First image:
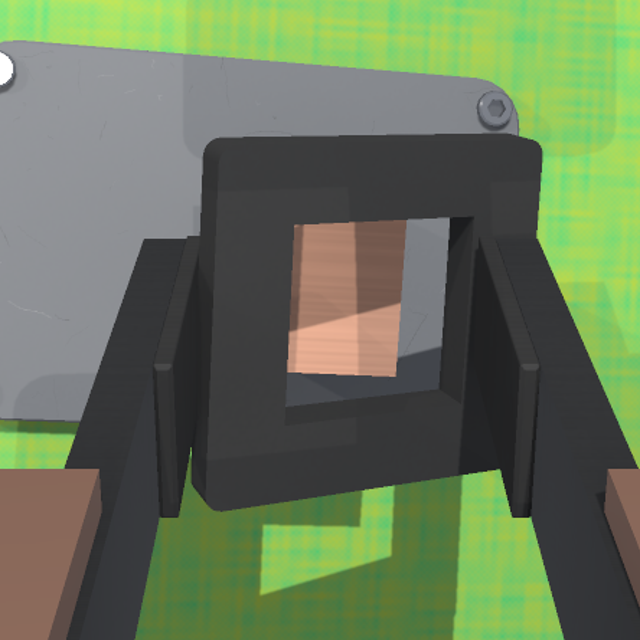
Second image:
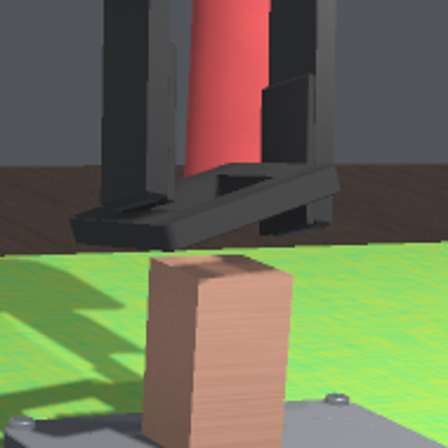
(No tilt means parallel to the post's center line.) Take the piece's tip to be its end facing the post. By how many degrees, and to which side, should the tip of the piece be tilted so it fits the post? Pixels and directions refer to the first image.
15° to the right
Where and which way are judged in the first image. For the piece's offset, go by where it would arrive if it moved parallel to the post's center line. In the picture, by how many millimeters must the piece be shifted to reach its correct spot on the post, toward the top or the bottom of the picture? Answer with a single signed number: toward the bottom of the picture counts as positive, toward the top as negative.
-1.2 mm
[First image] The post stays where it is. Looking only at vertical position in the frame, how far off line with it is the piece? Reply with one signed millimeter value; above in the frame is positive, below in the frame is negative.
-1.2 mm
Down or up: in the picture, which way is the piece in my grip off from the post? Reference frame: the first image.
down
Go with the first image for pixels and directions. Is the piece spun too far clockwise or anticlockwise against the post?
anticlockwise
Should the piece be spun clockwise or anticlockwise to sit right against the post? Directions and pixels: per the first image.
clockwise
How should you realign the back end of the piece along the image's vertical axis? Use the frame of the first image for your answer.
Tilt it up
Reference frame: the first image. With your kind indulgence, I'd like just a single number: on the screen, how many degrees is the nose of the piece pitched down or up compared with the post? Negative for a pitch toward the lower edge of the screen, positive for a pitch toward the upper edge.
+8°
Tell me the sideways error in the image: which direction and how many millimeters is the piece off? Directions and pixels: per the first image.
Right, 4.1 mm
